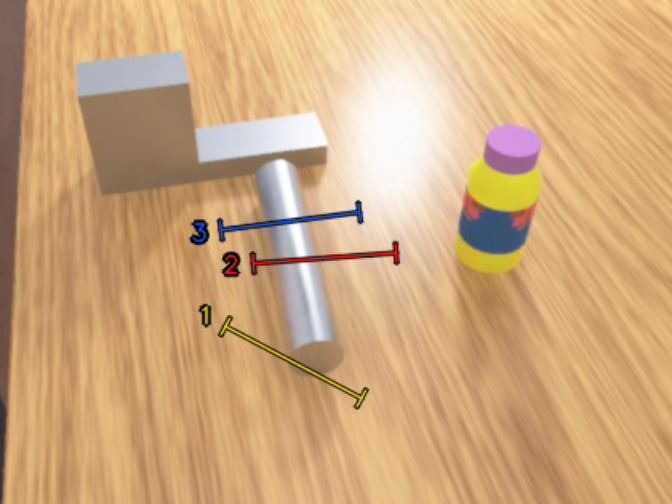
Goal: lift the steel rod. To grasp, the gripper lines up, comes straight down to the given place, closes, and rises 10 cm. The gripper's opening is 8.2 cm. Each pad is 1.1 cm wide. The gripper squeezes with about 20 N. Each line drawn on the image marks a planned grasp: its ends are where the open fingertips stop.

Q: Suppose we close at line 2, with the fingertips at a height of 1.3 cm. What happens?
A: It's held firmly, and lifts cleanly.
